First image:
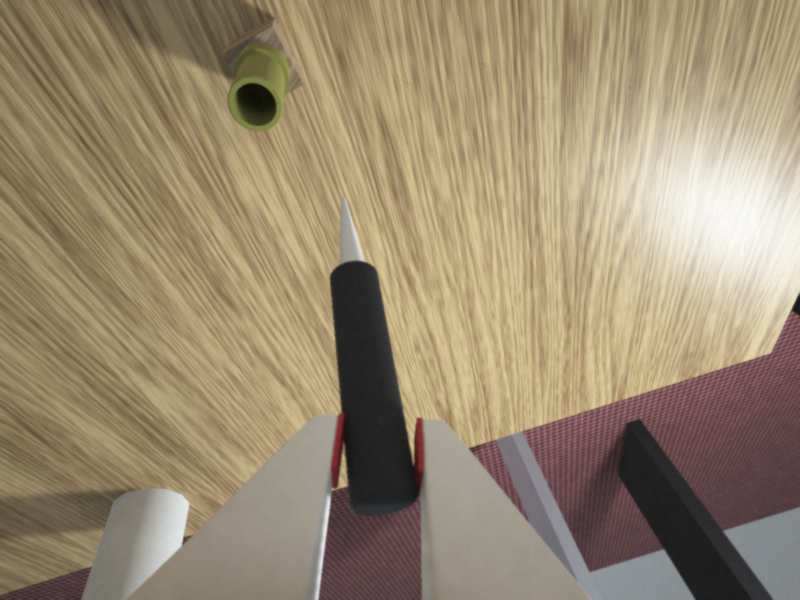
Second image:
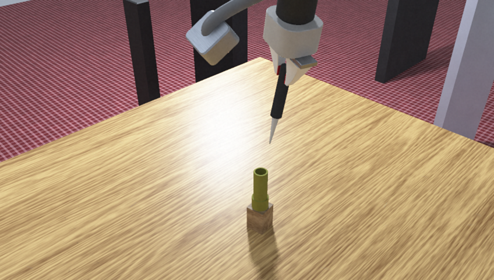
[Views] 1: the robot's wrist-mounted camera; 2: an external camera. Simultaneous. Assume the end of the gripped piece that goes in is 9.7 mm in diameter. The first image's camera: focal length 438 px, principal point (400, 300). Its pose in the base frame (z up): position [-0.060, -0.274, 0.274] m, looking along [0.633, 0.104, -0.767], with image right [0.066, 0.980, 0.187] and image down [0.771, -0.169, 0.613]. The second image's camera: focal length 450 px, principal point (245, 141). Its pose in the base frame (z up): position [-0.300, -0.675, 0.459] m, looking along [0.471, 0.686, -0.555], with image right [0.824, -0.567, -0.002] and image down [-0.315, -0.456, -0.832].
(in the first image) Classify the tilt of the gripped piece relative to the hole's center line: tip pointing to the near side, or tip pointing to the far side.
near side
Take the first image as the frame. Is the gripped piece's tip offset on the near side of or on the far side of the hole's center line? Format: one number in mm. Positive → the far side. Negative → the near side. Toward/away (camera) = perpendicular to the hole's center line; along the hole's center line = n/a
28.7
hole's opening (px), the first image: (255, 105)
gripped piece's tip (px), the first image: (343, 198)
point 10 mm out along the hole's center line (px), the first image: (253, 112)
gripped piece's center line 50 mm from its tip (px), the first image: (356, 293)
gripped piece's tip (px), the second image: (269, 143)
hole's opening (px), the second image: (260, 171)
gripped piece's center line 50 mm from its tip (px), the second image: (277, 111)
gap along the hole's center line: 16.8 mm
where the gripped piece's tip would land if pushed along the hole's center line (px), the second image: (269, 153)
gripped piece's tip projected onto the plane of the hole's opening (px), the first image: (339, 181)
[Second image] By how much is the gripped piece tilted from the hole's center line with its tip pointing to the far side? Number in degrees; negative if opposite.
-5
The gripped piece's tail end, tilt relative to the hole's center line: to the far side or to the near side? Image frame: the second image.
far side
